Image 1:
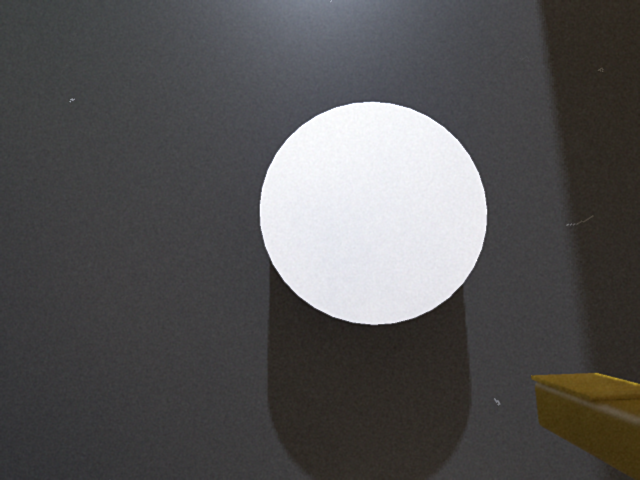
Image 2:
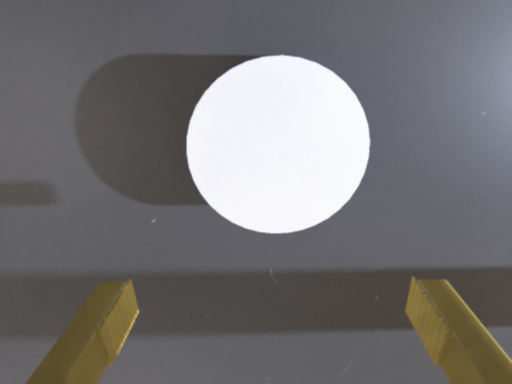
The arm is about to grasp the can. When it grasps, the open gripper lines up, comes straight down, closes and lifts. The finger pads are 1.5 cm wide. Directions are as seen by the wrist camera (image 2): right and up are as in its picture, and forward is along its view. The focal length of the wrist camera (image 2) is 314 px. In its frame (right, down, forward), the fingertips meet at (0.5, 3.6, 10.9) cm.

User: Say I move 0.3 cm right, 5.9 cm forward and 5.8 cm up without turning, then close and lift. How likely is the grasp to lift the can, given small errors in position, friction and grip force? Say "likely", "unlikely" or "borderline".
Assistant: likely
